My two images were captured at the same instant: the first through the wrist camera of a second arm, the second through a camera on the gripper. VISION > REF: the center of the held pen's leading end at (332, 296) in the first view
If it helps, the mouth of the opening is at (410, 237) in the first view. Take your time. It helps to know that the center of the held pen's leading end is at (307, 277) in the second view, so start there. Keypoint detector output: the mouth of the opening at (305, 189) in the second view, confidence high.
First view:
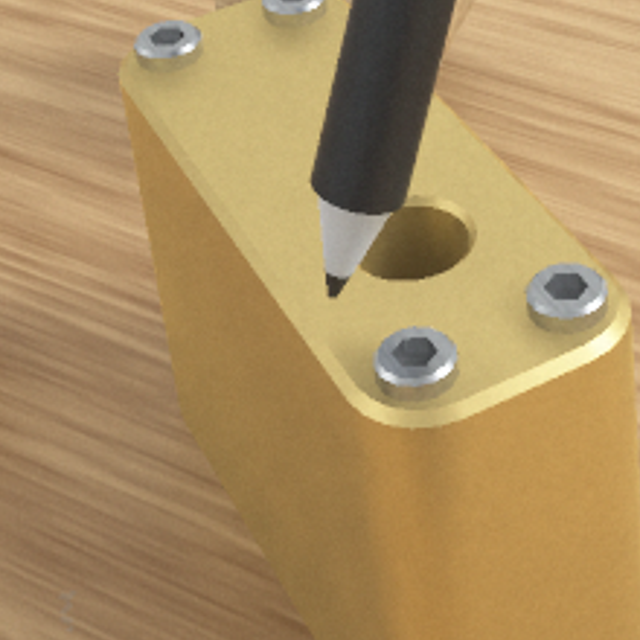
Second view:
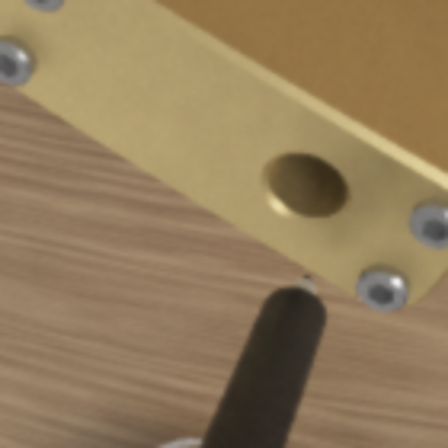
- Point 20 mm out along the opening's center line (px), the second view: (242, 304)
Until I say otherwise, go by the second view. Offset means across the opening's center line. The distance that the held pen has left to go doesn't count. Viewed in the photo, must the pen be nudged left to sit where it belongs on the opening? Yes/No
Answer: Yes
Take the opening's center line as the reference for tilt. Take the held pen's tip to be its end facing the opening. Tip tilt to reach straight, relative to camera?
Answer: 19° toward the camera.
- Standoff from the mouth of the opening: 2.8 mm
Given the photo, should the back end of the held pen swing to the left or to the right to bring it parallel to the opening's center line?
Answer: Left
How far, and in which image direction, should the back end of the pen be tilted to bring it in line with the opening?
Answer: 3° to the left
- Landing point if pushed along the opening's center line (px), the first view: (336, 323)
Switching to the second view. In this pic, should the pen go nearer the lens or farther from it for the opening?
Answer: Nearer
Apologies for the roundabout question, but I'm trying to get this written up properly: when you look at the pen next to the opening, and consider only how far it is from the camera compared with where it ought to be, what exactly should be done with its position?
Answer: Move it closer to the camera
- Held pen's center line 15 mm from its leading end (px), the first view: (372, 128)
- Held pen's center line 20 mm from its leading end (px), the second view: (276, 360)
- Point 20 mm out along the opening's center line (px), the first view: (388, 36)
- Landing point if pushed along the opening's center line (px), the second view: (315, 262)
